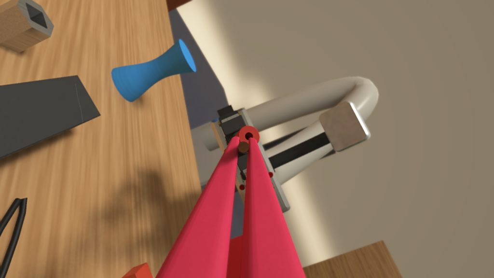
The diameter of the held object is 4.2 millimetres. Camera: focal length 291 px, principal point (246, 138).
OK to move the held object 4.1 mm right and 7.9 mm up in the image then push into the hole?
Not yet. Tilt the held object's back end 12 degrees right and 10 degrees up in the image, pivoting on its tip. Then make that move, and push it straight in.
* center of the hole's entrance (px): (249, 136)
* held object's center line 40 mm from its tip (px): (243, 147)
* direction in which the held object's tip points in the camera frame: [-0.01, 0.05, 1.00]
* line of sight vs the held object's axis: 1 degree
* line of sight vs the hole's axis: 19 degrees
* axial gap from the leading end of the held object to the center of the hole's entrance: 3.9 mm
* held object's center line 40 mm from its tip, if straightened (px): (265, 130)
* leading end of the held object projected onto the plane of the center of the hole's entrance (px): (241, 150)
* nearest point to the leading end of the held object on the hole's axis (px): (250, 134)
